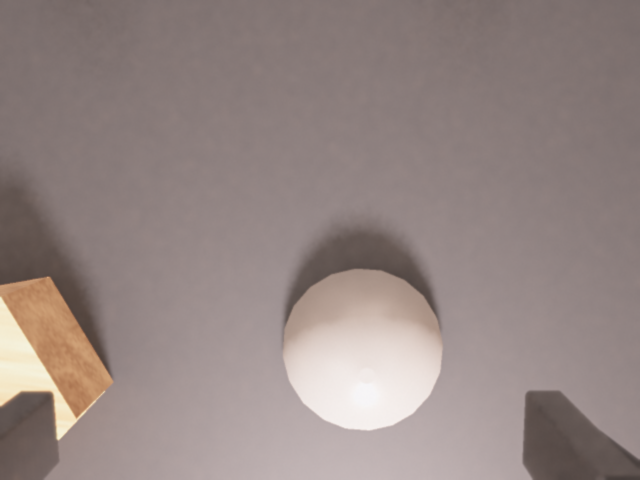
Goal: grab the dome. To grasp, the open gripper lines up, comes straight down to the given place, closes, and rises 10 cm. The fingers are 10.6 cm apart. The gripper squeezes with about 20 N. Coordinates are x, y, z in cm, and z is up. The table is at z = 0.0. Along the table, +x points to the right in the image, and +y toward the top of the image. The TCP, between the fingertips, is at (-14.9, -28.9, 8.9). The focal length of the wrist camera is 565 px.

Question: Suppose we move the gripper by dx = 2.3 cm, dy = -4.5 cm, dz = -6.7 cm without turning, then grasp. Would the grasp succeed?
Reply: No.
